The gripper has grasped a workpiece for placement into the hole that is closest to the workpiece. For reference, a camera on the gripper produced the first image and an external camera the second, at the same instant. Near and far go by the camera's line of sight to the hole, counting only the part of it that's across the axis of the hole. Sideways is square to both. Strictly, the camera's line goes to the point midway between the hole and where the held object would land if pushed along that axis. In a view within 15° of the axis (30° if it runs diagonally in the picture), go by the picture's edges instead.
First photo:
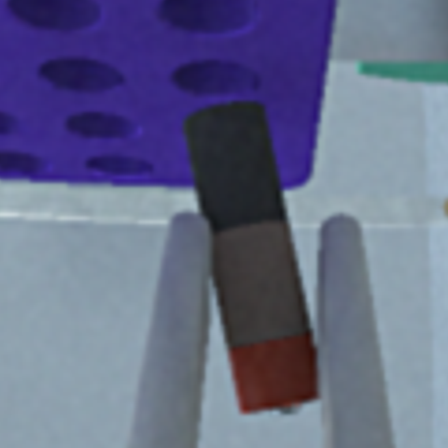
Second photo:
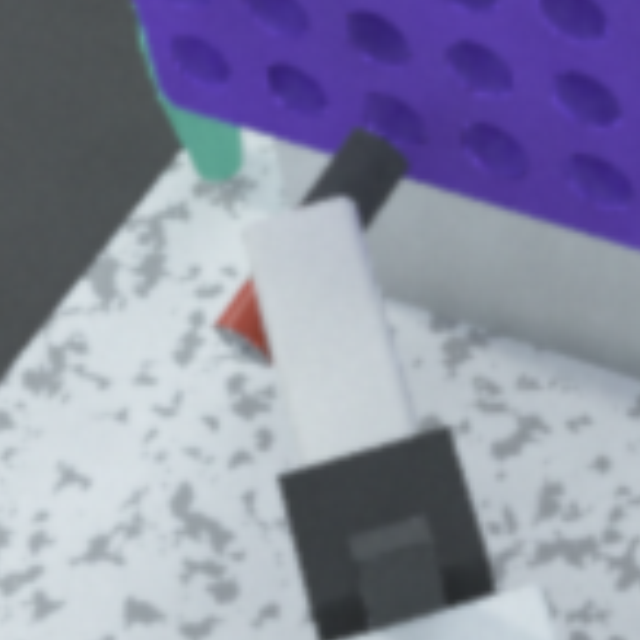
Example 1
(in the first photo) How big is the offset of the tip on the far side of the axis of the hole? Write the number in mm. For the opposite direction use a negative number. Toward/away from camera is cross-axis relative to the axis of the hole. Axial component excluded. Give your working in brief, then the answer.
The first photo: tip at (223, 113), hole at (215, 80)
The second photo: tip at (381, 147), hole at (393, 120)
Let g be the gap along the axis, d the offset away from the first photo's camera, and s the offset to the right in the first photo
s ≈ 1.5 mm
In the first photo it looks 5.5 mm out along the axis: 0.91 g + 0.42 d = 5.5
In the second photo it looks 1.2 mm across the axis (right is positive): -0.89 d + 0.46 s = 1.2
Solving: g = 6.3 mm, d = -0.6 mm
Final answer: -0.6

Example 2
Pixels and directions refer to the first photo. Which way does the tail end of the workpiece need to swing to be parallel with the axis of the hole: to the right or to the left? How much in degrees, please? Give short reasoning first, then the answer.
Tip at (223, 113)
50 mm back along its center line: (283, 406)
If it were straight, that would be at (212, 412)
The difference has a component of 72.3 px to the right
At about 6.44 px/mm, that's 72.3 / 6.44 = 11.2 mm
Its tail end leans asin(11.2 / 50) = 13° that way, so its tip points to the left
Final answer: 13 deg left

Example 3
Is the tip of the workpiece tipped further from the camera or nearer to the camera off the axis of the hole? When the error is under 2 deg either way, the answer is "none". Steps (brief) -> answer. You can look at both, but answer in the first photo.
If it were straight, the workpiece would be seen about 67° from end-on
It's seen about 75° from end-on
Its tail end leans 75 - 67 = 8° further from the camera, so its tip points nearer to the camera
Final answer: nearer
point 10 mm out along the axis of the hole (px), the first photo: (213, 134)
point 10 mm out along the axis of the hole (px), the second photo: (369, 154)
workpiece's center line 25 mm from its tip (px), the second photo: (312, 245)
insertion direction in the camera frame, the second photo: [0.43, -0.61, 0.66]
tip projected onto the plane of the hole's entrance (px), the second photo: (396, 126)
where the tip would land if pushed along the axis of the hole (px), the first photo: (224, 79)

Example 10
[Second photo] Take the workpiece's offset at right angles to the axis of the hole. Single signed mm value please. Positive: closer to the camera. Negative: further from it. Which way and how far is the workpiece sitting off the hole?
-1.1

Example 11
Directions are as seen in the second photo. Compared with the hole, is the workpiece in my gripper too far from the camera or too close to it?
It's too far from the camera.
